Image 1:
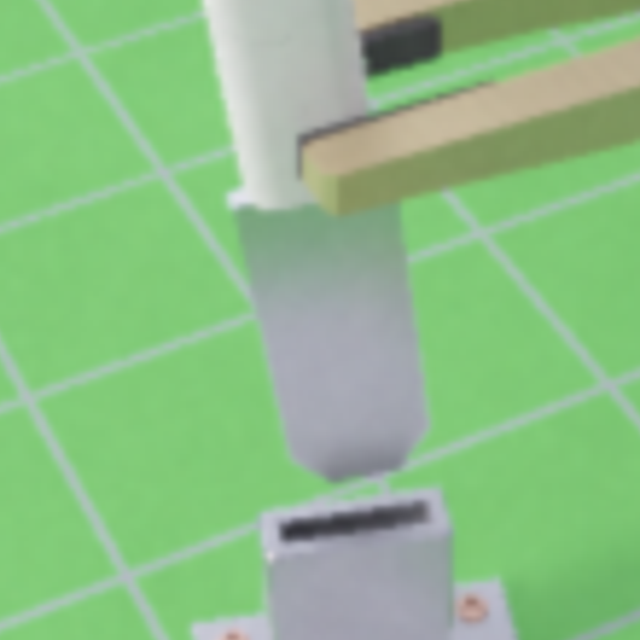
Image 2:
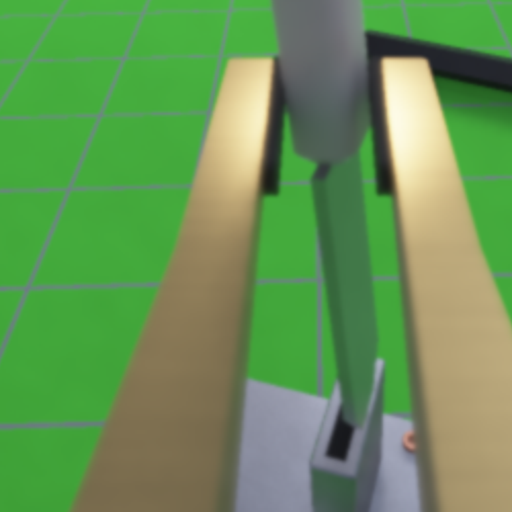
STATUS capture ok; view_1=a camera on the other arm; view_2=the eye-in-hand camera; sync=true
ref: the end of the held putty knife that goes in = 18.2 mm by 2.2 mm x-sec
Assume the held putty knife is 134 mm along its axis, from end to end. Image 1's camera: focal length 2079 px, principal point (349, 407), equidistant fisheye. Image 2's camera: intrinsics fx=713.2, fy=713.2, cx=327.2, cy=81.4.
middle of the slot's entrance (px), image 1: (355, 521)
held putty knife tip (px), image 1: (365, 473)
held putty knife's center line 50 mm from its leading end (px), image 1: (318, 218)
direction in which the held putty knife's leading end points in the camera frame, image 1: [0.11, 0.59, 0.80]
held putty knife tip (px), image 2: (365, 408)
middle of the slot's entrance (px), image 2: (349, 408)
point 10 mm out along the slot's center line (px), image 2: (349, 376)
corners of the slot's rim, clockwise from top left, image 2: (352, 361), (372, 366), (345, 462), (324, 456)
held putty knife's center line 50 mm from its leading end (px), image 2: (338, 179)
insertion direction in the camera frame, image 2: [0.02, 0.83, 0.55]
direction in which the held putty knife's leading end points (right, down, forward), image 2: [0.10, 0.89, 0.44]
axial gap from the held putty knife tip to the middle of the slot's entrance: 5.0 mm
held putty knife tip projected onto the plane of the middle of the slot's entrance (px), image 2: (365, 423)
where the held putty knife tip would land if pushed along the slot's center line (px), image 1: (366, 498)

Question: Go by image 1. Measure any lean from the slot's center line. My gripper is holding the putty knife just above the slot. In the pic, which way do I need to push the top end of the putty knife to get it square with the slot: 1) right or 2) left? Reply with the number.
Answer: 1

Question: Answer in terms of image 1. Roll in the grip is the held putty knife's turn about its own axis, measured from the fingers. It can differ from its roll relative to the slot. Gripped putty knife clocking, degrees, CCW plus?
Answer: -15.6°

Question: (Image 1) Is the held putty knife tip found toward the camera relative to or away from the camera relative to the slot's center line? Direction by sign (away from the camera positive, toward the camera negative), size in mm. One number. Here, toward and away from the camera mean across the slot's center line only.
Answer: +3.9

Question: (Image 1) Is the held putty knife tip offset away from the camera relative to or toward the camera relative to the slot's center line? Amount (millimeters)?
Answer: away, 3.9 mm

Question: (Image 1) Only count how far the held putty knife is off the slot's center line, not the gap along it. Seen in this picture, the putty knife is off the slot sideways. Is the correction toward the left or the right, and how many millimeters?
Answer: Toward the left, 1.5 mm

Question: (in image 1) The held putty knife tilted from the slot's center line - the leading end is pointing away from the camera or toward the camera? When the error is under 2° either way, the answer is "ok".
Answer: away

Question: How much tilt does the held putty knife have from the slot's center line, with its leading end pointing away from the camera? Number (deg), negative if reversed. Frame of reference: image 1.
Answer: +7.5

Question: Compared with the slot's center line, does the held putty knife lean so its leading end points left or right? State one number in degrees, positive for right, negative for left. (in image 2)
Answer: +5.1

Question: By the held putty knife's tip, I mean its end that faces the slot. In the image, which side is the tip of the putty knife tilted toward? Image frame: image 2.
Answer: Right

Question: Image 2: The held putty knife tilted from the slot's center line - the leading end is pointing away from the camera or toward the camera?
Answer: toward

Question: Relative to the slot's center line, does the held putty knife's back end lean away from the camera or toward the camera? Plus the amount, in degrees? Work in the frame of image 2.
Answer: away, 7.4°
